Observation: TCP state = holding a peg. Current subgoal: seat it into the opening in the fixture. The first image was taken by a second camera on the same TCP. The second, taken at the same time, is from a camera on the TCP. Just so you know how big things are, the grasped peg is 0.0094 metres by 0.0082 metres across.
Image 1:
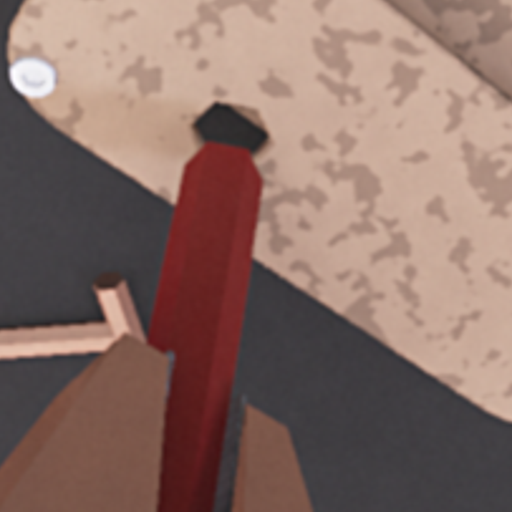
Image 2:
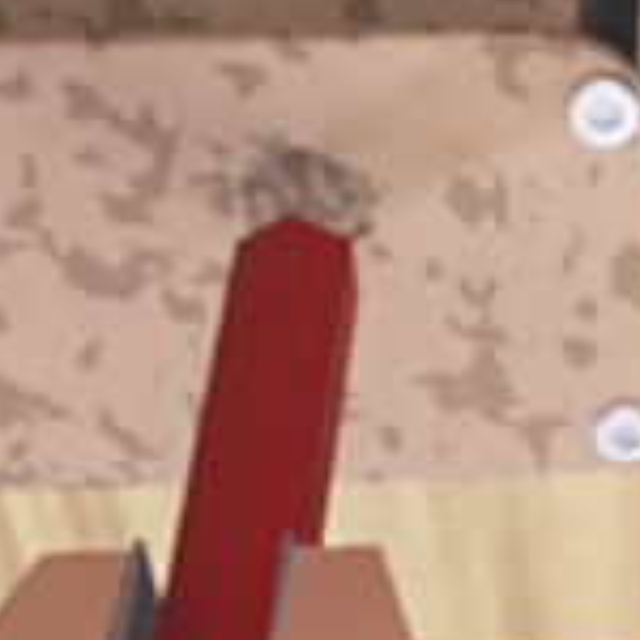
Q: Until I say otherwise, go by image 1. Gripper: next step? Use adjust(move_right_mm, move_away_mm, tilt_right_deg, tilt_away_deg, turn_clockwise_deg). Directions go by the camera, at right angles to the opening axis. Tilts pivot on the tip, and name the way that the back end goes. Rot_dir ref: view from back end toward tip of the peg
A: adjust(0.0, 0.0, 0, 0, 0)
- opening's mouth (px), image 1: [231, 135]
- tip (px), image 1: [224, 173]
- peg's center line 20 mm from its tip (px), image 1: [203, 287]
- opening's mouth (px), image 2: [308, 207]
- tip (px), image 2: [298, 267]
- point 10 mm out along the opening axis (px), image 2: [294, 291]
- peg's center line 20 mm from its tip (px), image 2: [266, 449]
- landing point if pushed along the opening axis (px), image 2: [308, 207]
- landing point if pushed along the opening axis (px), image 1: [230, 135]

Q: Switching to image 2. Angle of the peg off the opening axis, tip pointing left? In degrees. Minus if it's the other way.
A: 0

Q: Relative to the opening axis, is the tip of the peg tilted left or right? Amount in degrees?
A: 0°
